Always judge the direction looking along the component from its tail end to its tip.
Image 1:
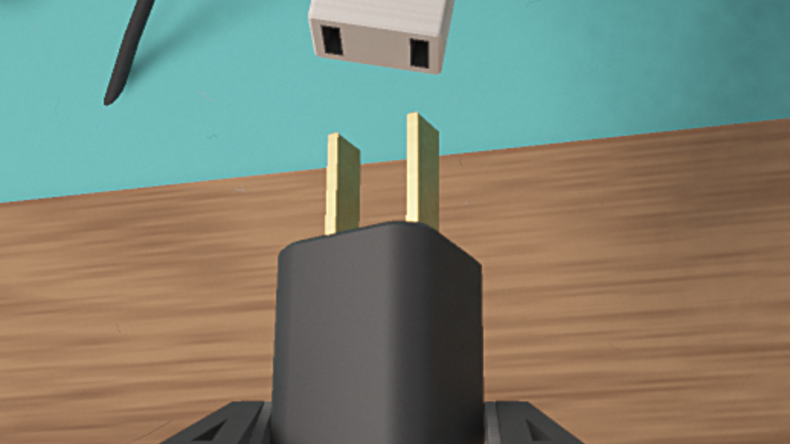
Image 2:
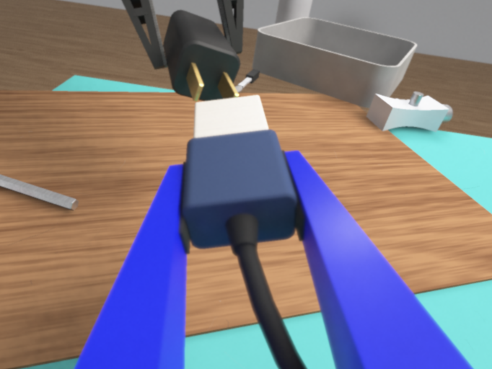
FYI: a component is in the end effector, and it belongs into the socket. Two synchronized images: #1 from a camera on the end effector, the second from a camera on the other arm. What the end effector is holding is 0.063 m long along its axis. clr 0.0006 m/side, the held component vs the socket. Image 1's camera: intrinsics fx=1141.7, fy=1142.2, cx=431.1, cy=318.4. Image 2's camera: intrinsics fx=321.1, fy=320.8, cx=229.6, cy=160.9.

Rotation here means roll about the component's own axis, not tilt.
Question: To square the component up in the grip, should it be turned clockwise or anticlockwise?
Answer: Clockwise
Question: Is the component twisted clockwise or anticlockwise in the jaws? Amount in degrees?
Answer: Anticlockwise, 28°
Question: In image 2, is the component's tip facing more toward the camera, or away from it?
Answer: Toward
